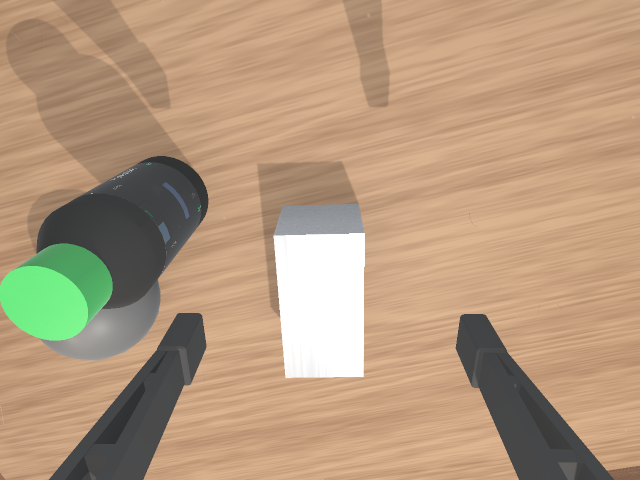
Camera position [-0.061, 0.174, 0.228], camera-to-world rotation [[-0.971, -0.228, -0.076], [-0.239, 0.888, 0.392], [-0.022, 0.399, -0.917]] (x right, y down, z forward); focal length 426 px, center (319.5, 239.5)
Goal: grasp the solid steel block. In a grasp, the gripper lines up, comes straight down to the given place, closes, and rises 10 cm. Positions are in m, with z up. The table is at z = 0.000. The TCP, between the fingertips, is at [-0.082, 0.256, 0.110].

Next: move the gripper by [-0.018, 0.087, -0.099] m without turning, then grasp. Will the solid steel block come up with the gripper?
No.

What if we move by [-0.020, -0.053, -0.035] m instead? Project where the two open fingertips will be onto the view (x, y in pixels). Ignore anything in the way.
[303, 167] and [535, 166]

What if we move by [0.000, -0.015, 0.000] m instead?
[211, 293] and [474, 294]

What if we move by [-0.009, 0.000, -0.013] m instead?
[238, 314] and [470, 315]

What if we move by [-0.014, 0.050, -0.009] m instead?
[227, 424] and [437, 427]
